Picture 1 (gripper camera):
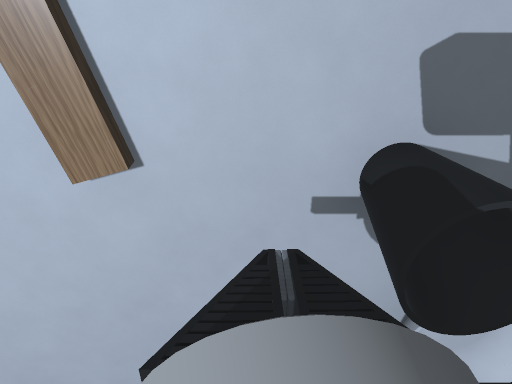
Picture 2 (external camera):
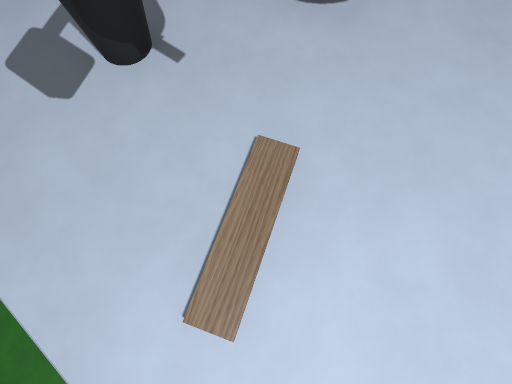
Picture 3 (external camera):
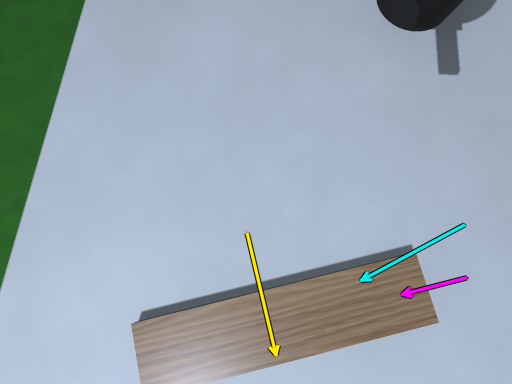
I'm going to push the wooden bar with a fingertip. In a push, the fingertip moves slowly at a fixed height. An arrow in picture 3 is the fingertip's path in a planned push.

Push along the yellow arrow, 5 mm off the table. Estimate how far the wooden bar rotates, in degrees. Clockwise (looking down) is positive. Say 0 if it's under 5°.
-27
